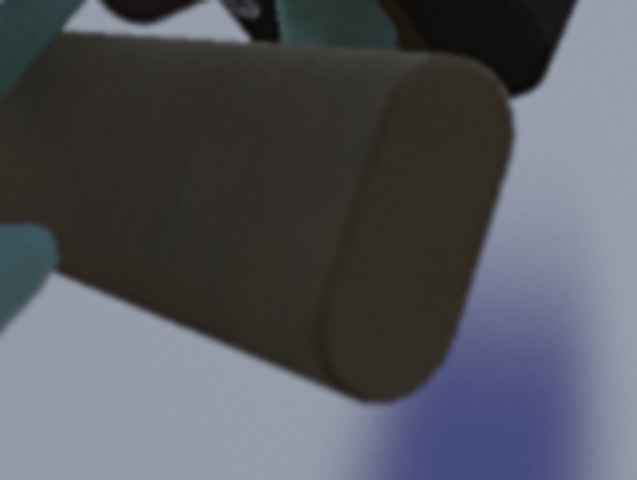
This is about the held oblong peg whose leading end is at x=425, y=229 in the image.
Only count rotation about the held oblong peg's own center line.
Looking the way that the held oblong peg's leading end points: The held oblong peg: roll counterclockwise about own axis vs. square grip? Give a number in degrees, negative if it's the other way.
-28
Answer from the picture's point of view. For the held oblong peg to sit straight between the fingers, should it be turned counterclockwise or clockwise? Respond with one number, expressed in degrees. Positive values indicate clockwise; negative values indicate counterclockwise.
28
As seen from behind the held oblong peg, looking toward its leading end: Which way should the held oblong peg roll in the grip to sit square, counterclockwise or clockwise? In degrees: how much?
counterclockwise, 28°
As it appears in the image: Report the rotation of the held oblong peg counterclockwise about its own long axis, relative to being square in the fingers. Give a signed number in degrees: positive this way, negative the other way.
28
